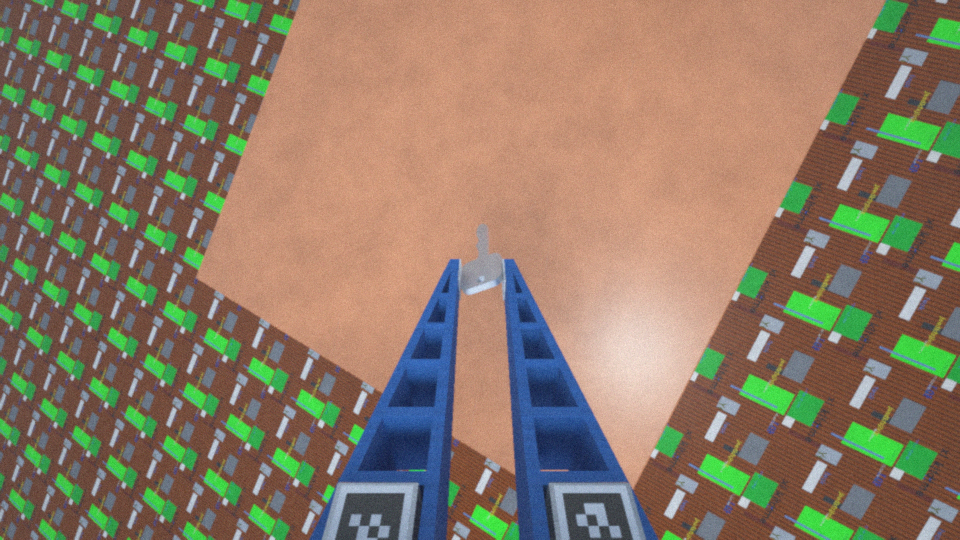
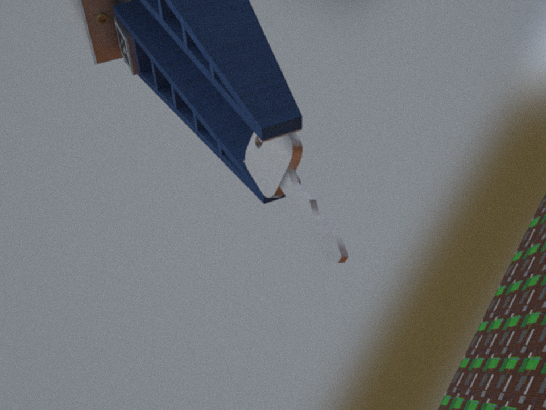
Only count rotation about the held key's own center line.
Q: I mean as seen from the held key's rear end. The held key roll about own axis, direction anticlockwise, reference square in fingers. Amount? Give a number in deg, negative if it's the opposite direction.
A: 24

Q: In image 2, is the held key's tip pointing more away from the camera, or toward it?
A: Toward

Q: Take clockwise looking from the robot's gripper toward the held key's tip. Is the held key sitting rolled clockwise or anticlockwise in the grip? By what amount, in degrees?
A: 24° anticlockwise

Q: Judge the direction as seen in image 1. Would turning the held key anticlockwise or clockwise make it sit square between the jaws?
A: Clockwise
